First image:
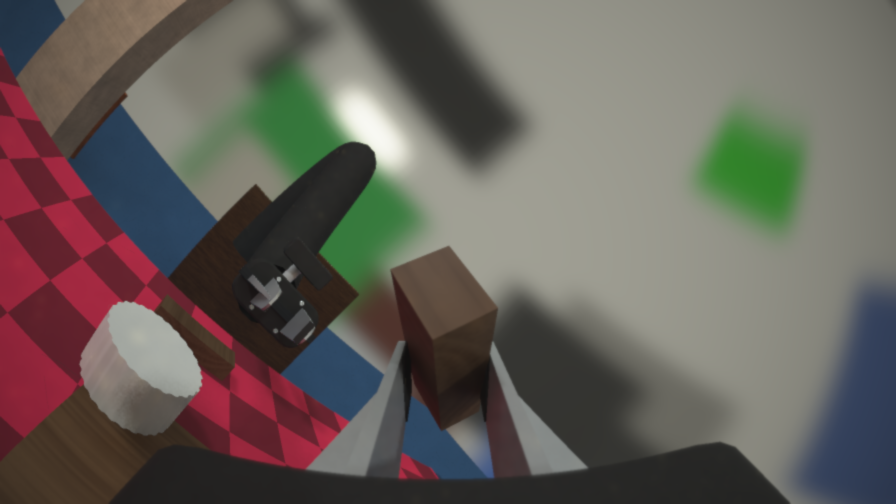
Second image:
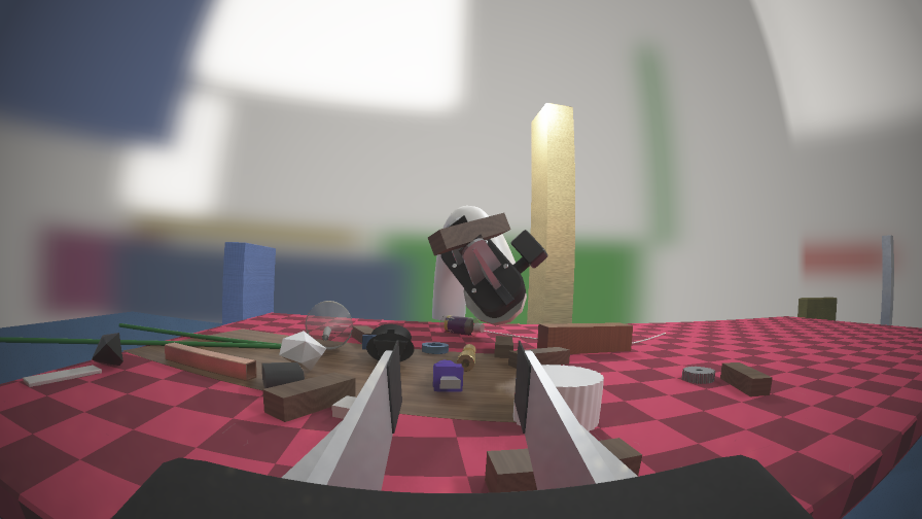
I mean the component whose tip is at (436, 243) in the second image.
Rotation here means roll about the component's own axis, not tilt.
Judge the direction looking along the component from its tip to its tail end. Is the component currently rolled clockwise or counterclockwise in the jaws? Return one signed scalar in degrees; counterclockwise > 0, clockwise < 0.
-29

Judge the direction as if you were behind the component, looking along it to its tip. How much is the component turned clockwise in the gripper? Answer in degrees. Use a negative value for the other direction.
-29

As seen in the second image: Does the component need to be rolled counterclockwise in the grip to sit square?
yes
